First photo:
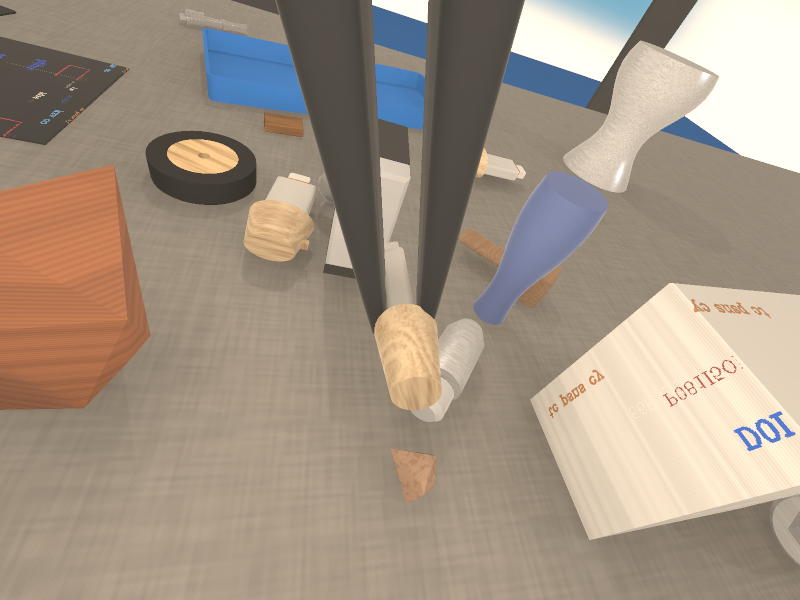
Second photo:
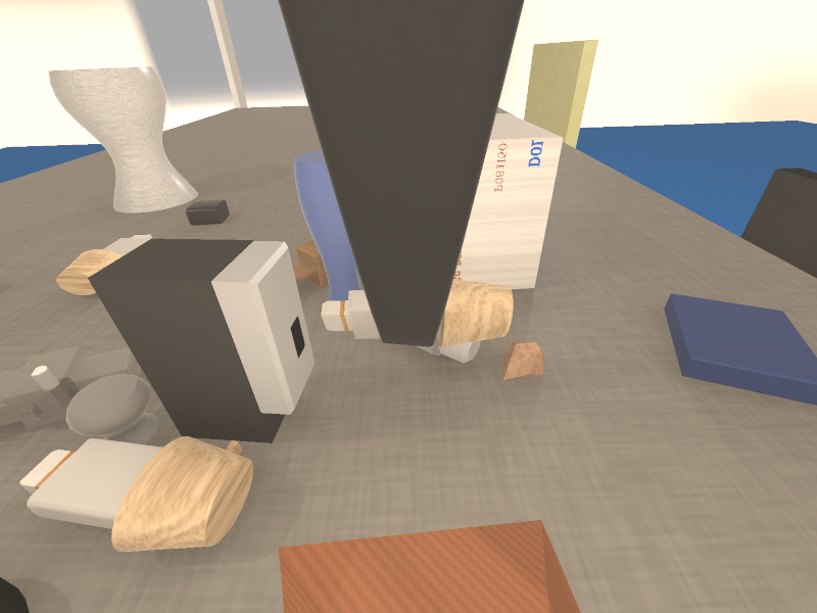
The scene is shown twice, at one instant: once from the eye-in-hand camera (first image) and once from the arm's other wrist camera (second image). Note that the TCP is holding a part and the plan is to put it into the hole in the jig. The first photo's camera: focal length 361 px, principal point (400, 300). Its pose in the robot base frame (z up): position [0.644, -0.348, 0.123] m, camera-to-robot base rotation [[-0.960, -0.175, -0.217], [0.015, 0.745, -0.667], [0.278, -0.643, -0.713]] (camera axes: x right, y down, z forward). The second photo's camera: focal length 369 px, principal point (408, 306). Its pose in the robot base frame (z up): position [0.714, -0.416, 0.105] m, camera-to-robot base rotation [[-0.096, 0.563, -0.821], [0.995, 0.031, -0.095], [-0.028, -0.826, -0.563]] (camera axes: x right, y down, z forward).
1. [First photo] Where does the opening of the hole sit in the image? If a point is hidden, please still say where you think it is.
(368, 238)
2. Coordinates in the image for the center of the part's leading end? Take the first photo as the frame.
(392, 251)
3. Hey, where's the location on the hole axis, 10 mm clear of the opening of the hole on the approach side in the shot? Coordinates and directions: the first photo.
(367, 255)
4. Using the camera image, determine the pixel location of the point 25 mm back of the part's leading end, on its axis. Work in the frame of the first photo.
(401, 301)
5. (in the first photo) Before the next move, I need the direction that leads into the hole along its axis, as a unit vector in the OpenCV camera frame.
[-0.02, -0.75, 0.67]
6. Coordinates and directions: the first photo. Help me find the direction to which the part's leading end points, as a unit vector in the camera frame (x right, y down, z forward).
[-0.12, -0.77, 0.63]
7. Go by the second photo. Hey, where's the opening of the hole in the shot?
(298, 337)
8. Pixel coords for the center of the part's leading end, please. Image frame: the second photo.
(324, 316)
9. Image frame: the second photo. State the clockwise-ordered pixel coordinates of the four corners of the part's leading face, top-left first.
(322, 303), (327, 317), (326, 329), (320, 315)
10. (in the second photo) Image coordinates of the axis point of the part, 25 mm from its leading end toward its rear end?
(400, 314)
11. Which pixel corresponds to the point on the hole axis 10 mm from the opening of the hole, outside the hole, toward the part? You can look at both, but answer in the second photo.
(329, 338)
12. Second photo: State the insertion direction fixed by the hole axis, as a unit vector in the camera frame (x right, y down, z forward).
[-1.00, -0.03, 0.10]
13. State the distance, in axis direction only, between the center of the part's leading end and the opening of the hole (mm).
6
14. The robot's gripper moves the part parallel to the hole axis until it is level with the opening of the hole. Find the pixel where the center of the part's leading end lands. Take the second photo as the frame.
(307, 316)
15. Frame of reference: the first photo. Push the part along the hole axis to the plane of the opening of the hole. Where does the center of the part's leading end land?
(392, 241)
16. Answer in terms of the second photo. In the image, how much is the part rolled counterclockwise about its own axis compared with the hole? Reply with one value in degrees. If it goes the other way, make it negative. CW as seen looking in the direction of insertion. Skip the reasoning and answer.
+24
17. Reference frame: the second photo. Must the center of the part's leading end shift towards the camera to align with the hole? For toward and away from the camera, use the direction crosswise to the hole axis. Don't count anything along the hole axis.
Yes
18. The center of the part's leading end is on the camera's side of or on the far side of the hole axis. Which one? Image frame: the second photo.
Far side
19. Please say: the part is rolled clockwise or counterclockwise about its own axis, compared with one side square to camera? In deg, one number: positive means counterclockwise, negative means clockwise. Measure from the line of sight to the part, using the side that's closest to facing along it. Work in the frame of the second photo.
-31
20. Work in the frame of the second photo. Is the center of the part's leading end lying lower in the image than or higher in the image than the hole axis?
Higher
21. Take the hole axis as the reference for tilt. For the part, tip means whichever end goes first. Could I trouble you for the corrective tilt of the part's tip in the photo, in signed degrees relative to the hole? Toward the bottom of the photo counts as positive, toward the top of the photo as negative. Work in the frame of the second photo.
-4°
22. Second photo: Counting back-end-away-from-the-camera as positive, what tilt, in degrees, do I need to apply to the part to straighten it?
-6 degrees
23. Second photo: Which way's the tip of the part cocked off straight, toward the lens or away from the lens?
Toward
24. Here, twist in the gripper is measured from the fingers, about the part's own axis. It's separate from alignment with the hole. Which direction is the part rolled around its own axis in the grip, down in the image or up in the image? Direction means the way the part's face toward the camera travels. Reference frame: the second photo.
Down
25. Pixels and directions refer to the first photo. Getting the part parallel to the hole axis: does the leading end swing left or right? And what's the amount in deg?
6 degrees right
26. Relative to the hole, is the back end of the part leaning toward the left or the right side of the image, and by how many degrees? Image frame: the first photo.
Toward the right side, 6 degrees
